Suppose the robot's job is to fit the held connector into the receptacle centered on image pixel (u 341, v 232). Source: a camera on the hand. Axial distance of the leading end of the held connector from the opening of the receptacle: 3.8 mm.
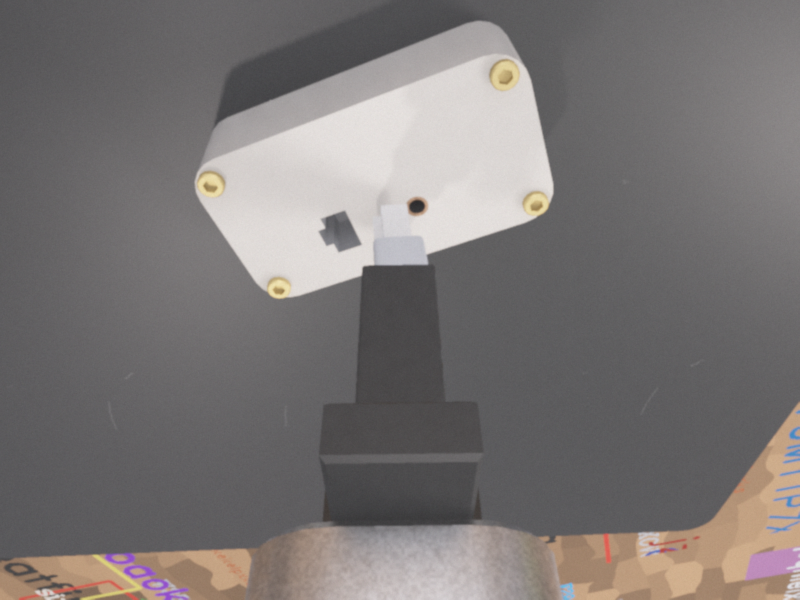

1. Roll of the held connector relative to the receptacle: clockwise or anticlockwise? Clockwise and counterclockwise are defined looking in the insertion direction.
Clockwise
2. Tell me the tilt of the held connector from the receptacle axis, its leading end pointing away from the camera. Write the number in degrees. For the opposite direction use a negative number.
-2
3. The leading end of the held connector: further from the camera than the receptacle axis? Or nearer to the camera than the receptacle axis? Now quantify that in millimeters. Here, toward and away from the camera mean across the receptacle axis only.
5.0 mm nearer
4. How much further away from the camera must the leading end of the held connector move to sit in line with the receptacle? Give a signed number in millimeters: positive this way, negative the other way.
5.0
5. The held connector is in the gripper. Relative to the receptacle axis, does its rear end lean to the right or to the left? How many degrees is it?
1 degree right
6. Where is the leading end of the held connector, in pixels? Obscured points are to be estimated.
(394, 222)
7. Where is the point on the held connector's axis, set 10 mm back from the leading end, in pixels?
(396, 246)
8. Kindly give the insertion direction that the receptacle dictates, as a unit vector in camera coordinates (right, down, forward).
[-0.06, -0.67, 0.74]
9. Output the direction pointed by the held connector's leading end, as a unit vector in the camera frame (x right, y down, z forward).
[-0.07, -0.69, 0.72]
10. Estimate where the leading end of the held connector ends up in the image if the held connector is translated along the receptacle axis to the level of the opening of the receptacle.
(393, 214)
